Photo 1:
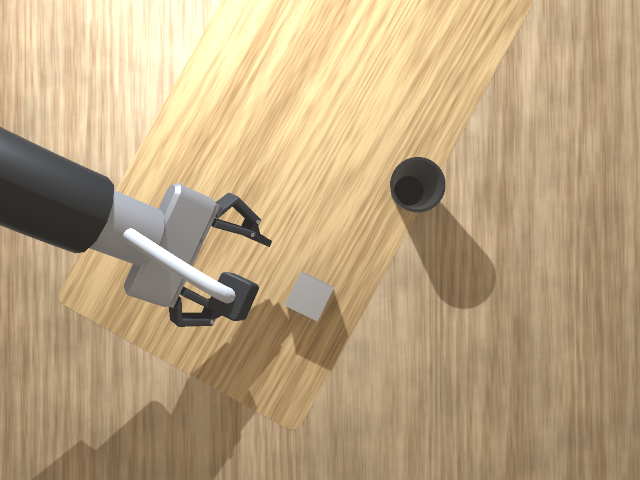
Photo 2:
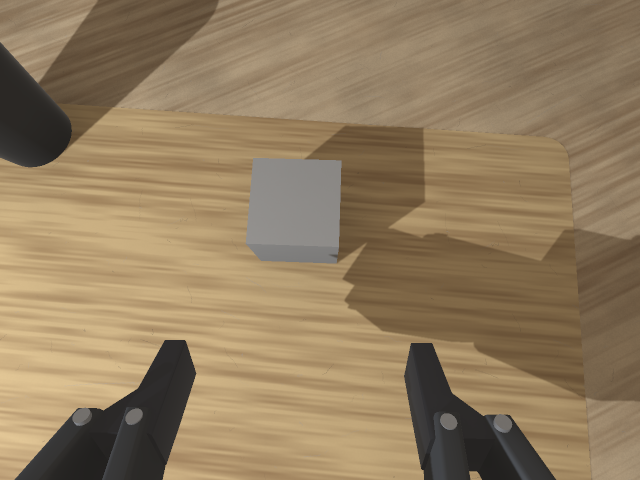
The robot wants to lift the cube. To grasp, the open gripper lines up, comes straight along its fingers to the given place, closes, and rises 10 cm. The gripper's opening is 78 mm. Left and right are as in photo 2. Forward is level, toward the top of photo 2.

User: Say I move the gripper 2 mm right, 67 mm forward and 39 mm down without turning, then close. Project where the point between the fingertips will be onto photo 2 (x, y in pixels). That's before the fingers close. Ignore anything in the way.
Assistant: [309, 213]

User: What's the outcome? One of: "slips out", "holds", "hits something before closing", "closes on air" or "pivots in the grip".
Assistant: holds

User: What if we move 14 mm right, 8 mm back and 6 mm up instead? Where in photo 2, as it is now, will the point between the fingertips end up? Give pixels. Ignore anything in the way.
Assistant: [338, 383]

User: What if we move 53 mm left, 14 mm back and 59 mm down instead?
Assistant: [201, 380]

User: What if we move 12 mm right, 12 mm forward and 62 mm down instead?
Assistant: [330, 327]
